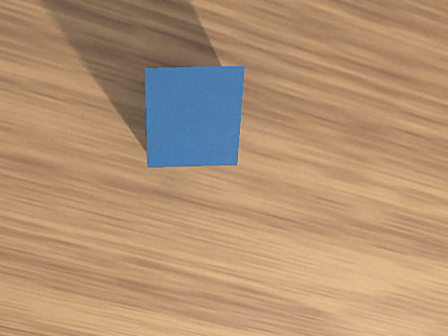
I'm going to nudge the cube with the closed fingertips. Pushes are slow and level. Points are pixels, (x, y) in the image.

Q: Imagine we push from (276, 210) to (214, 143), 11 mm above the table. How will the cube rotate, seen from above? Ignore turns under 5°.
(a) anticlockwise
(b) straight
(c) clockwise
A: b
